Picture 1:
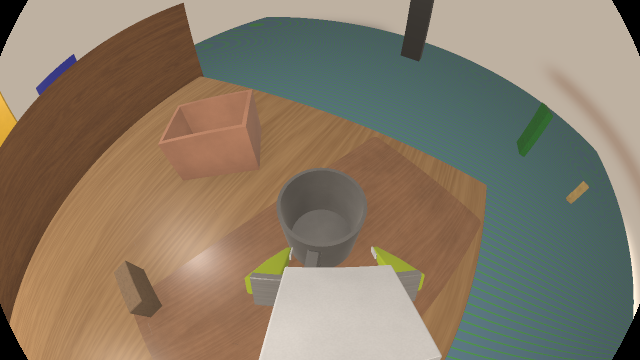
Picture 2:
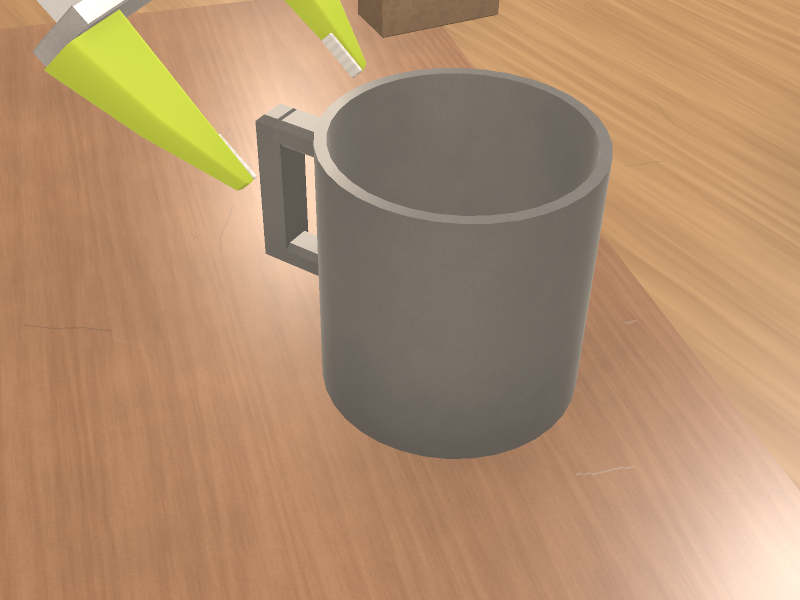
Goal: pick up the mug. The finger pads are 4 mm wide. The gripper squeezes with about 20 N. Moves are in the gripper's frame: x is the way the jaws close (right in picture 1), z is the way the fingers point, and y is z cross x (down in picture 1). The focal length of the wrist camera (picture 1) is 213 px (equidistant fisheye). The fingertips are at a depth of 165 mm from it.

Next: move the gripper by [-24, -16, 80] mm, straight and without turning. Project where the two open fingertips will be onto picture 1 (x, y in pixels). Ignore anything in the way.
[281, 204] and [336, 204]

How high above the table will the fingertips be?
38 mm

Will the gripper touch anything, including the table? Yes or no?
Yes

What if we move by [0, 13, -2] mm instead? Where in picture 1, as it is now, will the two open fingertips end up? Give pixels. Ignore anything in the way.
[293, 264] and [370, 264]

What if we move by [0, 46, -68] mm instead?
[285, 353] and [383, 350]
